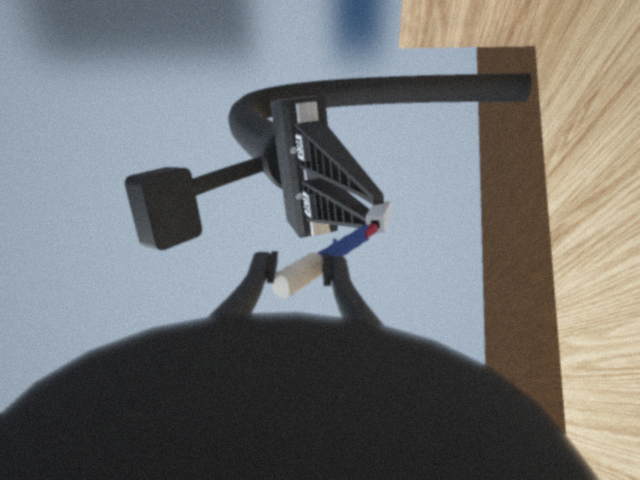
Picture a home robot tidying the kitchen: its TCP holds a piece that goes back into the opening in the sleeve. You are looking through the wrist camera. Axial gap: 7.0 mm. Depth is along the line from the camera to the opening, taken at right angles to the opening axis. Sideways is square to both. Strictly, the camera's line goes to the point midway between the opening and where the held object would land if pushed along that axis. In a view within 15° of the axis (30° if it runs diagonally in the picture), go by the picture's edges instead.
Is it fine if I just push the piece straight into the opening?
No. Swing the piece's back end 17° right and 10° closer to the camera, pivoting on its tip. Shift the piece 1.1 mm farther from the camera. Then guide it straight in.

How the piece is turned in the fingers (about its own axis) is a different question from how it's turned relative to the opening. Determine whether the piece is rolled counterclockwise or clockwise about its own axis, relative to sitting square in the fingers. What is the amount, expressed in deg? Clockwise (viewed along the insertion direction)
Can't tell exactly from this view: somewhere between 1° clockwise and 28° counterclockwise. A closer look or another angle would help.

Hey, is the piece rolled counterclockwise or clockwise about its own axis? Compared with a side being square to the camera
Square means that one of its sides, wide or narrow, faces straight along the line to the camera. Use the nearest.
clockwise
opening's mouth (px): x=375, y=224
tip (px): x=373, y=227
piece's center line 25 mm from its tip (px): x=340, y=248
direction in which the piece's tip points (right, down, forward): [0.59, -0.33, 0.74]
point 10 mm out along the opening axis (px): x=371, y=232
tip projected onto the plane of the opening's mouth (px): x=376, y=222
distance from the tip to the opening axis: 1.1 mm
